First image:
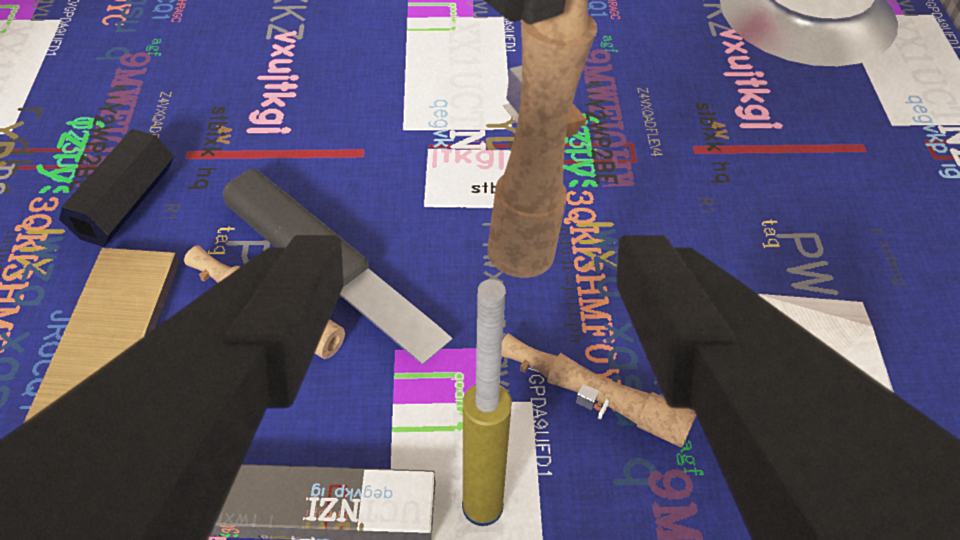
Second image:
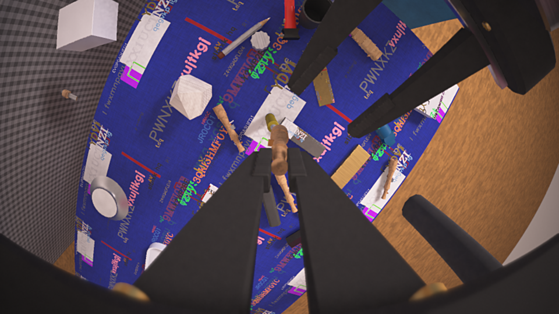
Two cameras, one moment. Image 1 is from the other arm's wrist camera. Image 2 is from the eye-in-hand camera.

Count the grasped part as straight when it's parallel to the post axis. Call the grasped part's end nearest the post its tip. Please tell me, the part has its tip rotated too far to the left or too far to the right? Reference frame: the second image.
Too far to the right.
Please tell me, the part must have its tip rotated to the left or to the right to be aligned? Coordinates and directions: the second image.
To the left.
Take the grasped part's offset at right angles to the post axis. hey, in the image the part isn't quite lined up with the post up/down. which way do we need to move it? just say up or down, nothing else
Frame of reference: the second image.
down
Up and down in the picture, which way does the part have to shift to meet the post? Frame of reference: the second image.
Down
